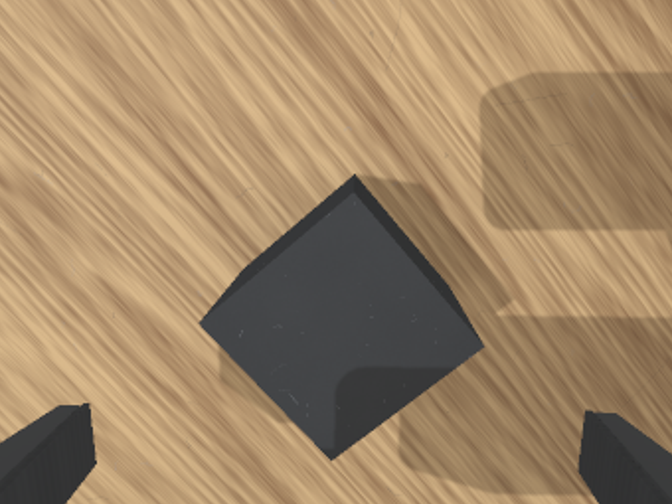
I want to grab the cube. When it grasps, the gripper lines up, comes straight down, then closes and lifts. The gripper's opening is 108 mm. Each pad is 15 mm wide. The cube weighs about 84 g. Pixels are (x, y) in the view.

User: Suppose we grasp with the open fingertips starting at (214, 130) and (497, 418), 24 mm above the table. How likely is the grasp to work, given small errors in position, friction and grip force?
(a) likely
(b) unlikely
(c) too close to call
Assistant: a
